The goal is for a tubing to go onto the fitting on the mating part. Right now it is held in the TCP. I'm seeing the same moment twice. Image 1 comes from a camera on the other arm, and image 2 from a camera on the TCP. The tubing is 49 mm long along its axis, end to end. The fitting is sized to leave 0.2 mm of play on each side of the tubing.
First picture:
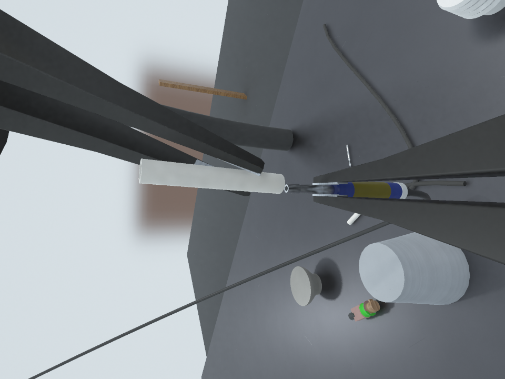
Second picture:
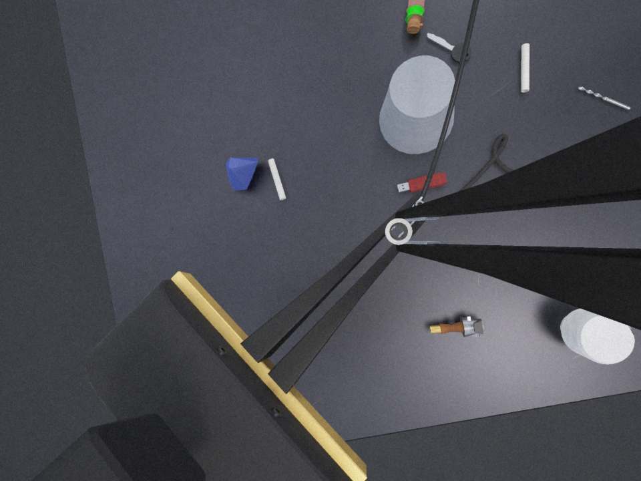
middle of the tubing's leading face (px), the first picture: [280, 183]
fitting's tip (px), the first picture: [286, 188]
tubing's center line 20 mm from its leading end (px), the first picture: [231, 179]
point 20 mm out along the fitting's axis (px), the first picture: [244, 187]
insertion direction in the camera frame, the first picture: [0.91, 0.02, 0.40]
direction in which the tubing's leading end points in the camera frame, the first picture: [0.89, 0.07, 0.45]
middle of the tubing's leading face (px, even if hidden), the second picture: [397, 231]
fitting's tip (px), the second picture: [420, 204]
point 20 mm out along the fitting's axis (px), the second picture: [423, 197]
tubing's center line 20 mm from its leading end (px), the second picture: [397, 231]
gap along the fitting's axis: 12 mm
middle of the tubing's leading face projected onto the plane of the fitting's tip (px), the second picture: [397, 233]
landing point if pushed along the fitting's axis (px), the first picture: [307, 184]
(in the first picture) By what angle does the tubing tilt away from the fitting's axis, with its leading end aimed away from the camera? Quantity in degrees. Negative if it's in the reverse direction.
+3
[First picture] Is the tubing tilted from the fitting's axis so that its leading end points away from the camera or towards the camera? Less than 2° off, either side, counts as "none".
away
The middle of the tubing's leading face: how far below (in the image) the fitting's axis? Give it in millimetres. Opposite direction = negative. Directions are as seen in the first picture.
-2
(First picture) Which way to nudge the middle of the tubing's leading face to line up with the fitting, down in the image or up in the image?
down
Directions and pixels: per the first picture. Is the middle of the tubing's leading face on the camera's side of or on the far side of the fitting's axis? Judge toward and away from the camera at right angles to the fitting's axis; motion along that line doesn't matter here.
camera's side
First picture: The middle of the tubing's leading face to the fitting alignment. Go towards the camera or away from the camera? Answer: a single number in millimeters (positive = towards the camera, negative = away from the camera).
-16
